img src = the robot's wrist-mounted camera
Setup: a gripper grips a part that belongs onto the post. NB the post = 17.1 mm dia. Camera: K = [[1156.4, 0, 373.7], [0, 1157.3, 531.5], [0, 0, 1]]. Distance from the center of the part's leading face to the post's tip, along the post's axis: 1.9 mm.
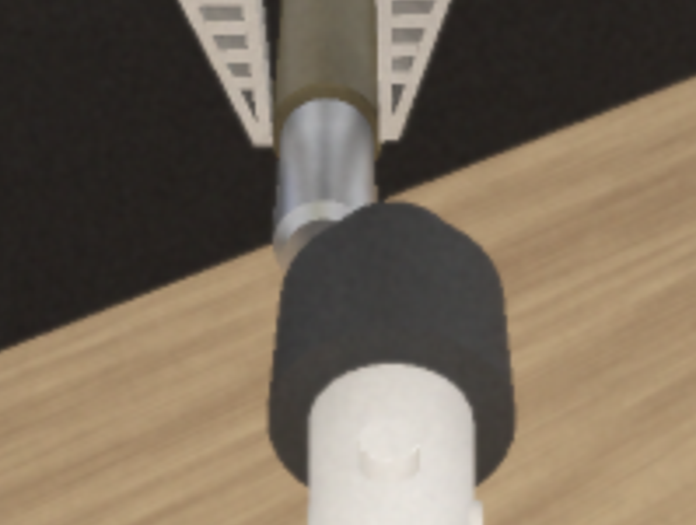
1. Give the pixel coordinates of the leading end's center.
[392, 259]
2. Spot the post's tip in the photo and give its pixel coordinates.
[325, 254]
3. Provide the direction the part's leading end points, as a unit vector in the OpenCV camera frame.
[0.01, -0.75, 0.66]
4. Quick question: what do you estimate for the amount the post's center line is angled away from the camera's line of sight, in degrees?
33°
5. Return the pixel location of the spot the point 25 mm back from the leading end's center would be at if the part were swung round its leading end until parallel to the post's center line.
[397, 356]
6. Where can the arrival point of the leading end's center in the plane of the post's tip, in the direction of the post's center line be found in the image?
[391, 253]
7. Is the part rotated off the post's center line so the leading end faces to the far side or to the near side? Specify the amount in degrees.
near side, 2°
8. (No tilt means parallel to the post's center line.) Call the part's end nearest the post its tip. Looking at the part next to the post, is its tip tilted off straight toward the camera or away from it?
Its tip is tilted off toward the camera.
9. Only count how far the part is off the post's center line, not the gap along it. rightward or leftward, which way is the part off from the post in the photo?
rightward
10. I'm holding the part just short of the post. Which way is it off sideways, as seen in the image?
Right.
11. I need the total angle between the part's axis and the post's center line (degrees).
3°
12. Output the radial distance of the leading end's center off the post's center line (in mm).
10.8 mm
